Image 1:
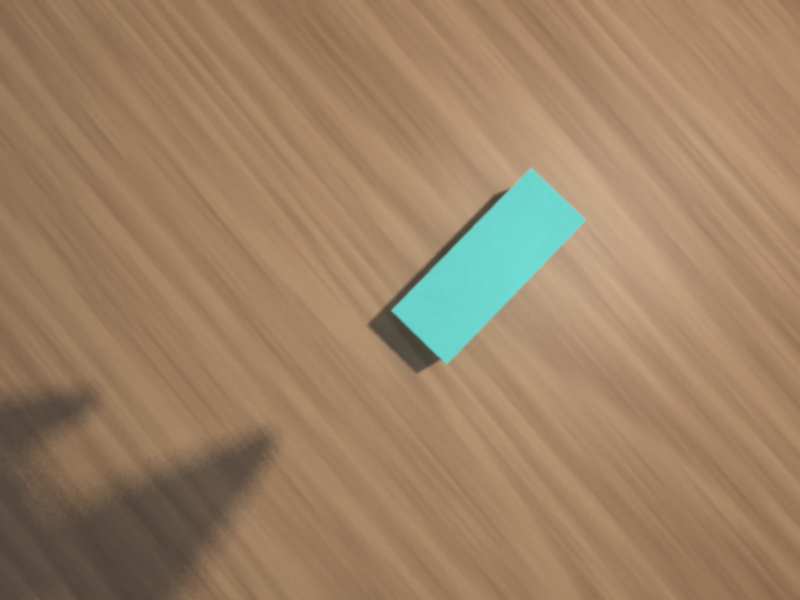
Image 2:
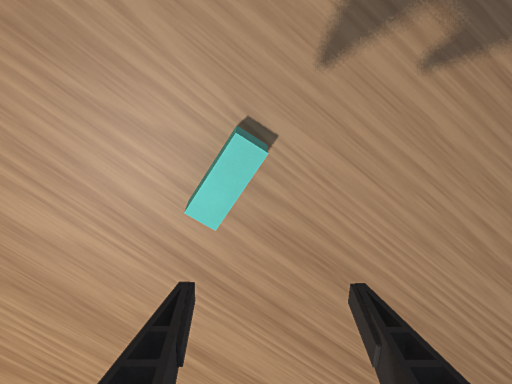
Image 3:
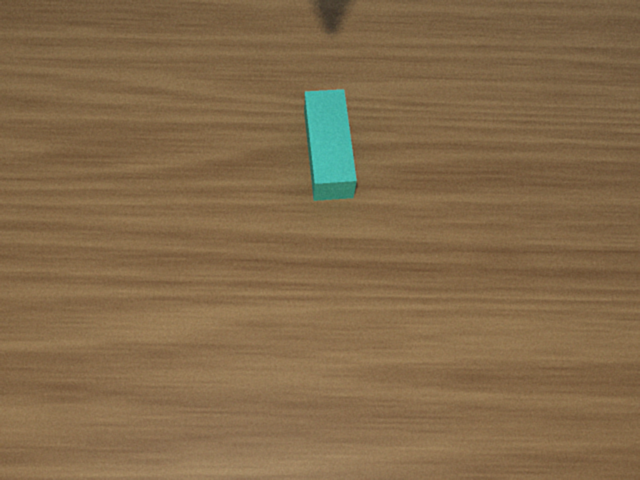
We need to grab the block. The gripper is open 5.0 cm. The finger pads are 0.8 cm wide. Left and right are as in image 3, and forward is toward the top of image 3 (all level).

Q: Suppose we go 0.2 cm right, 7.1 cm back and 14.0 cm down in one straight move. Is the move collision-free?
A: Yes
